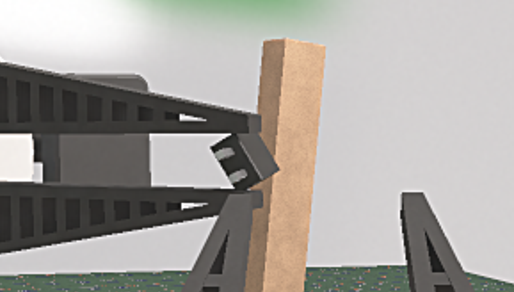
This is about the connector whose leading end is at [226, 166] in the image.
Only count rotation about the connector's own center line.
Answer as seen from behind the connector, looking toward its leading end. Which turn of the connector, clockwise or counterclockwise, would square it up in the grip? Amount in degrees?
counterclockwise, 30.3°
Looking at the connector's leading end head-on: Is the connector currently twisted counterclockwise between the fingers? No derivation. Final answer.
yes
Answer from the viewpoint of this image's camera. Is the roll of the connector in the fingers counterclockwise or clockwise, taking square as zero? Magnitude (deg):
counterclockwise, 30.3°
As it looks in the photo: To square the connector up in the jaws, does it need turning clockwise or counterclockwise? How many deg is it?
clockwise, 30.3°
